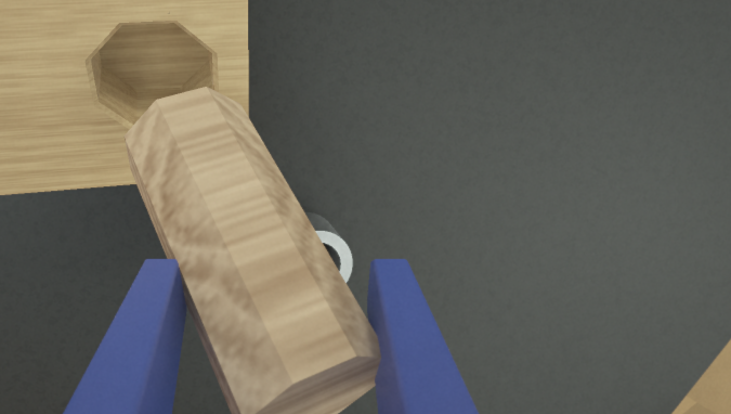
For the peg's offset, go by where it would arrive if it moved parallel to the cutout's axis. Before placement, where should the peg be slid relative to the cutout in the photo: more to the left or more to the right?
It should be slid more to the left.

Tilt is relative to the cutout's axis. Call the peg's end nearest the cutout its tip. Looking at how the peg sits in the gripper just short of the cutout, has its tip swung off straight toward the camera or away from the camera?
Its tip has swung 10° toward the camera.

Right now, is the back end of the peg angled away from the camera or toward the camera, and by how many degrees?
Away from the camera, 10 degrees

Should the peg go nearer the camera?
Yes

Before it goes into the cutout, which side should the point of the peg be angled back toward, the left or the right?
It should be angled back toward the right.

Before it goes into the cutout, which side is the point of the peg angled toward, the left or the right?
It's angled toward the left.
